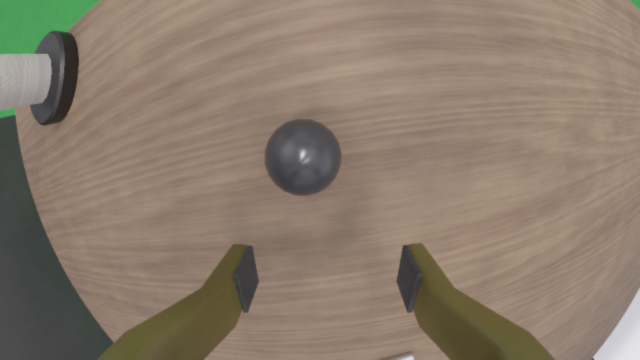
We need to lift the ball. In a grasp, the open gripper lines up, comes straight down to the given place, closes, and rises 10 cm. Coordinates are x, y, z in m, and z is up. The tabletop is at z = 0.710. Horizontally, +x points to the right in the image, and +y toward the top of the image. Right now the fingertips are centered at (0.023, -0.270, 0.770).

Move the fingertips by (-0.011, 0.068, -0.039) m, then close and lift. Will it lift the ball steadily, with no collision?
No.

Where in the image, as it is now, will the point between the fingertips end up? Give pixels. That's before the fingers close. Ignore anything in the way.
(305, 89)

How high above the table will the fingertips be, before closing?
0.021 m
